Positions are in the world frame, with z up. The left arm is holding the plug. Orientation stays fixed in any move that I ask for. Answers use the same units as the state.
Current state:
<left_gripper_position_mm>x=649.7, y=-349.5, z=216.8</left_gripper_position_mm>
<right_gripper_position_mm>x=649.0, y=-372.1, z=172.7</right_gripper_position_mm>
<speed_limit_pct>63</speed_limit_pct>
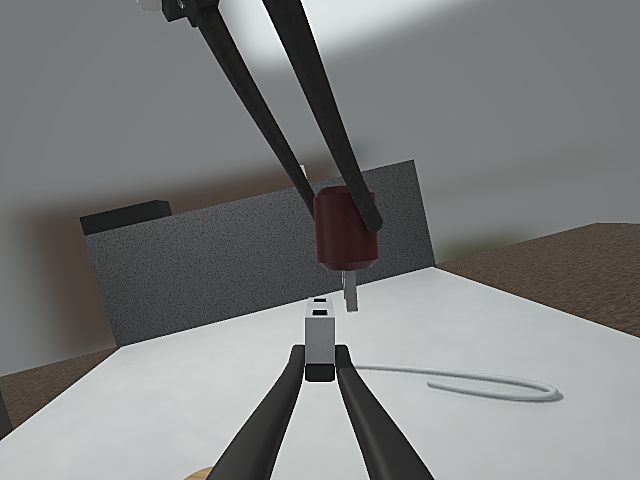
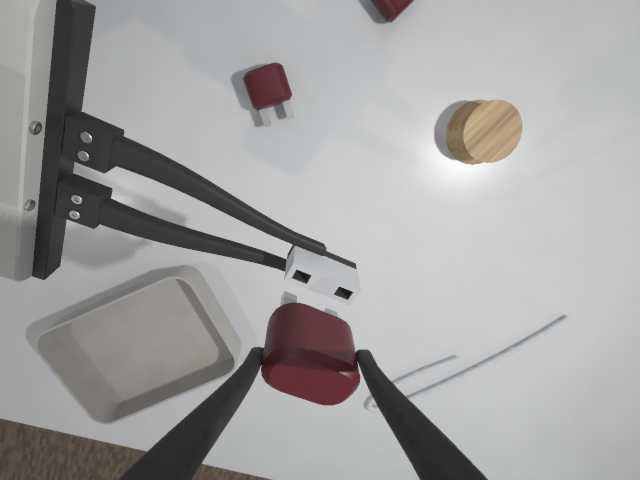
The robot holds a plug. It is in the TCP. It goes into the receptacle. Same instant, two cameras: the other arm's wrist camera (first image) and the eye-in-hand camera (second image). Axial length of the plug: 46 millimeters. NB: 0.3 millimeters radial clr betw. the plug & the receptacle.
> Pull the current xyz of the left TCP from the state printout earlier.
x=649.7, y=-349.5, z=216.8

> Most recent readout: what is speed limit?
63%
